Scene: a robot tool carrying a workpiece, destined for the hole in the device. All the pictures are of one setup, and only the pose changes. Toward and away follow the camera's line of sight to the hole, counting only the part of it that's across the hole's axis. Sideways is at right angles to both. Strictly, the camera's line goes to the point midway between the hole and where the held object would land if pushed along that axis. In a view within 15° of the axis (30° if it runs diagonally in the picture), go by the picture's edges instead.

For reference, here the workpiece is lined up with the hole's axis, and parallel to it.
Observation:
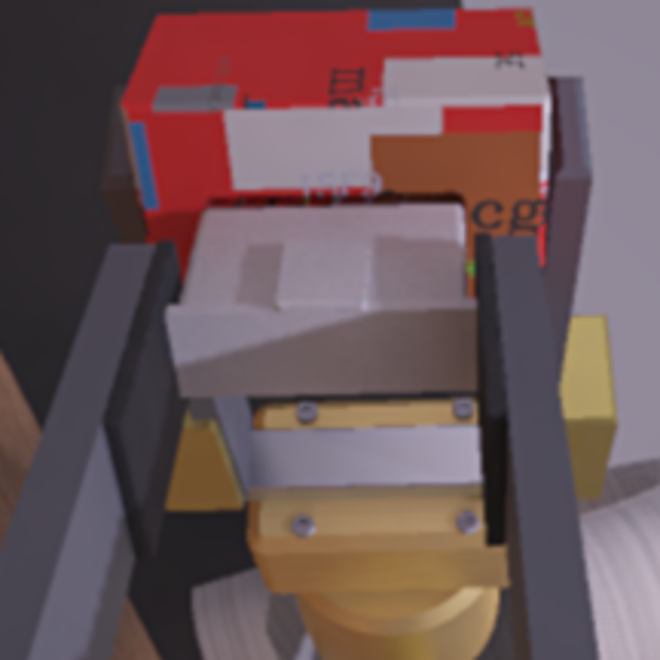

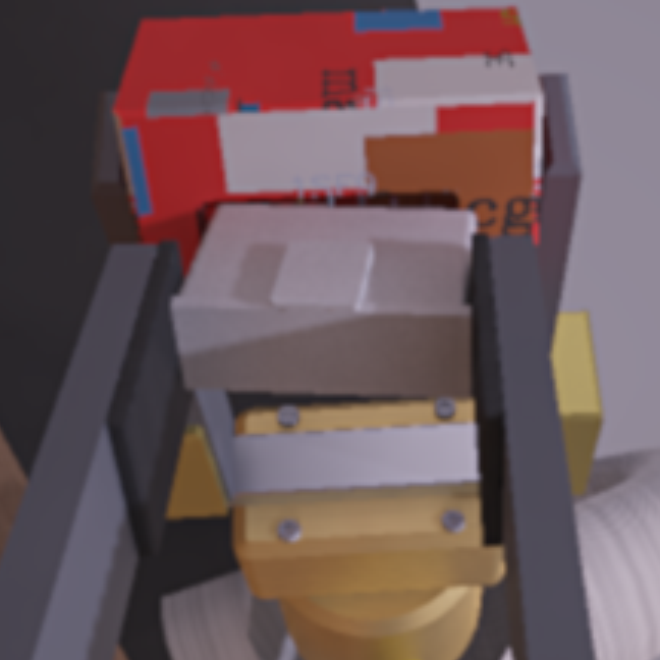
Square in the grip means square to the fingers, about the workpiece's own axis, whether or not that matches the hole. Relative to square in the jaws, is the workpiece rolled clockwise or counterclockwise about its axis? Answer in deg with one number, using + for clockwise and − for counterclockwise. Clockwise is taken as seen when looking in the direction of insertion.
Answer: 0.0
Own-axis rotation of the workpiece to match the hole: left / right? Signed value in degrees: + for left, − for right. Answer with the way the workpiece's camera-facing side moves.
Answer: 0.0
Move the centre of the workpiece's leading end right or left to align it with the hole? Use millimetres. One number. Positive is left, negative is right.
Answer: 2
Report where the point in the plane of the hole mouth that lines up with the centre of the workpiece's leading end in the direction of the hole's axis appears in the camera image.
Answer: (347, 234)
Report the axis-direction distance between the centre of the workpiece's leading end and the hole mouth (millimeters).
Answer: 2 mm

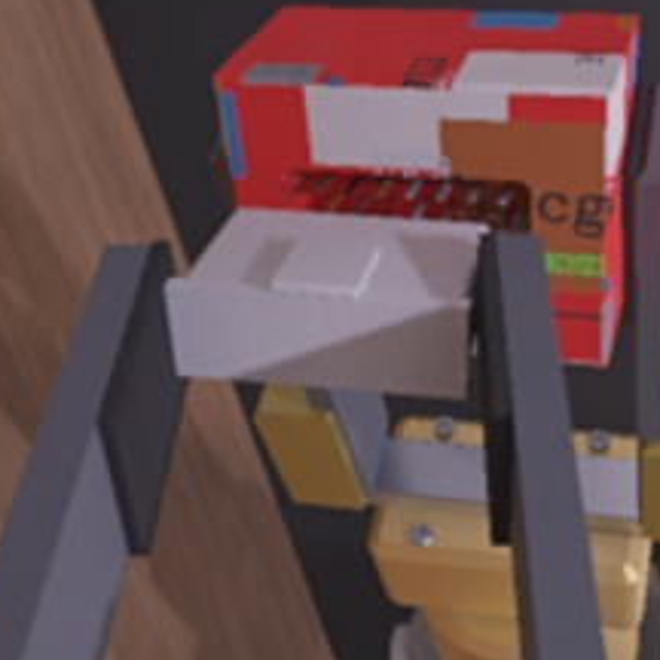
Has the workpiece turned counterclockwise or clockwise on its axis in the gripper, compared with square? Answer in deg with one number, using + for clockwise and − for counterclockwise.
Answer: 1.2
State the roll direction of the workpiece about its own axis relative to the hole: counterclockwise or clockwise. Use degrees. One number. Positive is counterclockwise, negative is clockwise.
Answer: -2.4
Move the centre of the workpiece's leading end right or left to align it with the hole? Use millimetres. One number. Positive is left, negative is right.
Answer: -3
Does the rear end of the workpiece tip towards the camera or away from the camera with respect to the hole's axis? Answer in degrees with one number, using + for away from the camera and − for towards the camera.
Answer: -5.0
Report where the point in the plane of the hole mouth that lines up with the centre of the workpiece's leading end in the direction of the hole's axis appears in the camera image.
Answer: (379, 224)
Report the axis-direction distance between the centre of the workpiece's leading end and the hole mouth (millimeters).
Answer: 9 mm

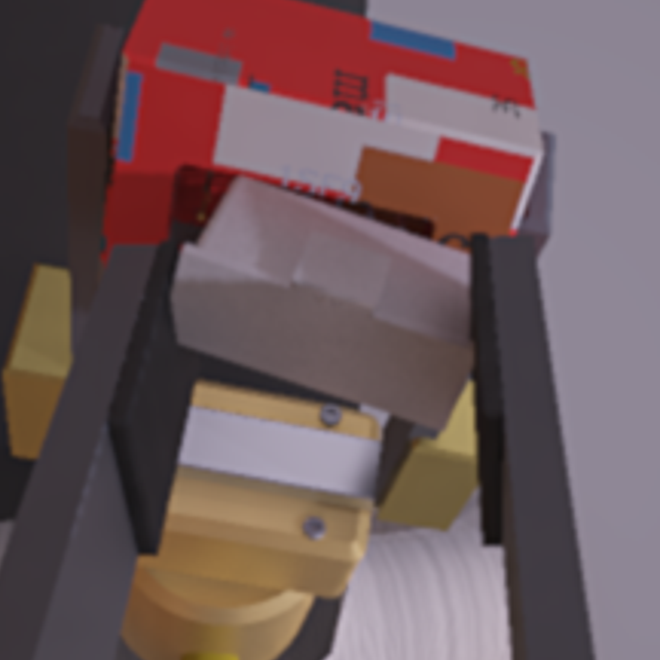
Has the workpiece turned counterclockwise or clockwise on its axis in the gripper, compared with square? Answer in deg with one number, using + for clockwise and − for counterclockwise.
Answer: 20.0
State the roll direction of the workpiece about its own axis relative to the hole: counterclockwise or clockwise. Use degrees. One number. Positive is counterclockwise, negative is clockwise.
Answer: -3.8
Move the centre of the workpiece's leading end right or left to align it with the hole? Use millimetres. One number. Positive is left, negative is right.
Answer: 6
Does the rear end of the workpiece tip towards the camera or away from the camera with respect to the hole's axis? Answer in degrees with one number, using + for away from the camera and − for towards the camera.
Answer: -5.2
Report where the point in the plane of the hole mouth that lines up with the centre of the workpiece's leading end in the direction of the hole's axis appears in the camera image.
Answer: (349, 242)
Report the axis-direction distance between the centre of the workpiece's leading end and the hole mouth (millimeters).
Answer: 3 mm

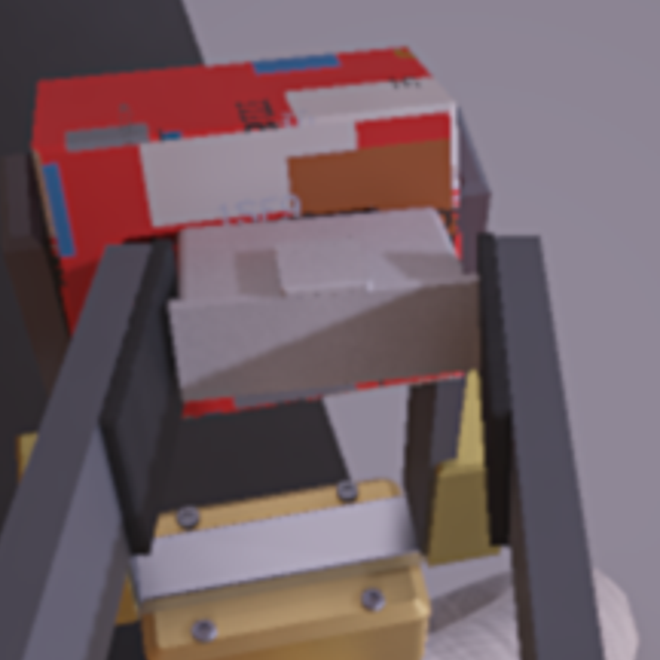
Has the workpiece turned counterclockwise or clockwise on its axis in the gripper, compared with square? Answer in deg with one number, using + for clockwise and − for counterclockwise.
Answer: 0.0
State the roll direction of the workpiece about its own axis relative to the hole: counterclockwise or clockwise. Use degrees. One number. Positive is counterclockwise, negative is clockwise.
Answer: -0.9
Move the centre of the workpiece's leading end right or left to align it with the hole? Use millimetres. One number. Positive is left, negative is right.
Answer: 7
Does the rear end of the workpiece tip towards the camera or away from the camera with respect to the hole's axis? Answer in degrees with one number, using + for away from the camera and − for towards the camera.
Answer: -1.0
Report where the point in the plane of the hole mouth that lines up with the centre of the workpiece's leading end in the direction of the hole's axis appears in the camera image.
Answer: (310, 251)
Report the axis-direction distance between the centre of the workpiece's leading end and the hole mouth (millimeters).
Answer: 2 mm
